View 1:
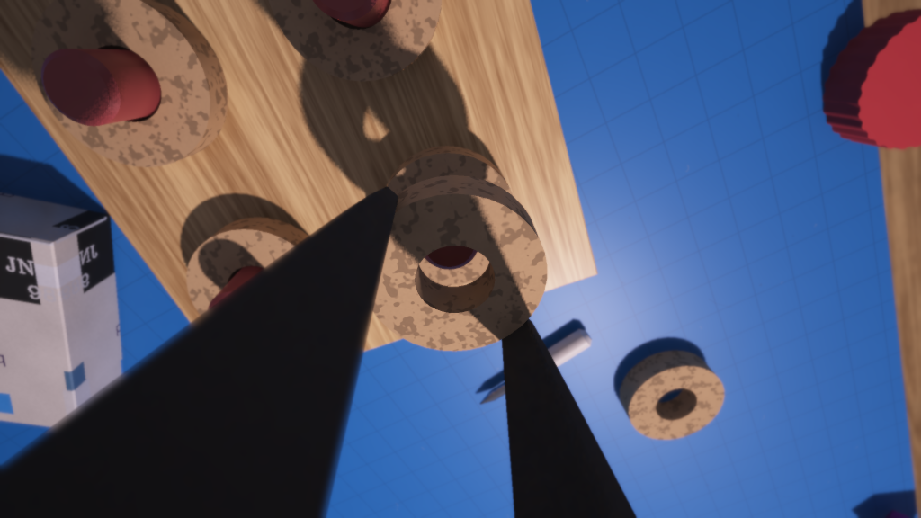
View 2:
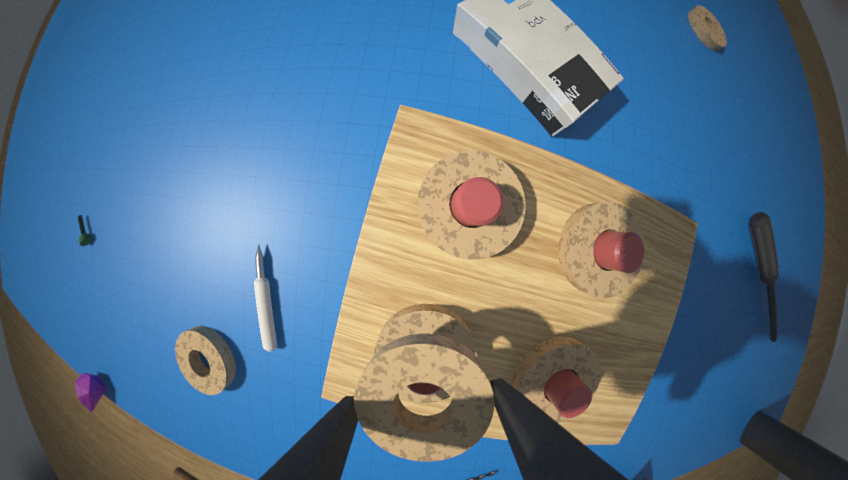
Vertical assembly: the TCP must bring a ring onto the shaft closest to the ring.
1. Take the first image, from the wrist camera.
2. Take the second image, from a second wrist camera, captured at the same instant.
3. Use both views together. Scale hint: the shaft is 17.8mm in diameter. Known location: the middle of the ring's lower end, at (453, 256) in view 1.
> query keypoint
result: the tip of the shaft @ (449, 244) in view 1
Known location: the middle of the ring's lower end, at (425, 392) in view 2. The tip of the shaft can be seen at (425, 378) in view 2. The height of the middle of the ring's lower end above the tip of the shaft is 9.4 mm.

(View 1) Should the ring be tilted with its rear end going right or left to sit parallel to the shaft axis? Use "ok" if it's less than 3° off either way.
ok
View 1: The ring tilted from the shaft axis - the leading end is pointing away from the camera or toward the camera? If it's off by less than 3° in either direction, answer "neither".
toward
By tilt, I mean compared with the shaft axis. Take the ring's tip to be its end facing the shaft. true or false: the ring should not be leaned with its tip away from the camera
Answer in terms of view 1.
false
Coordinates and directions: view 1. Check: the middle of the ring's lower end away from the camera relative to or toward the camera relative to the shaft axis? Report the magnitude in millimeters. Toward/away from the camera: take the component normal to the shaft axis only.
0 mm
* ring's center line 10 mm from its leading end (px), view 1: (454, 275)
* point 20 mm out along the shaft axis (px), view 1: (451, 275)
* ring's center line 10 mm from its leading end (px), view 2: (423, 405)
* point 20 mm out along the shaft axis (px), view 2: (426, 405)
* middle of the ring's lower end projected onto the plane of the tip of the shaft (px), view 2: (425, 380)
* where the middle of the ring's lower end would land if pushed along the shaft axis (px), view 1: (452, 243)
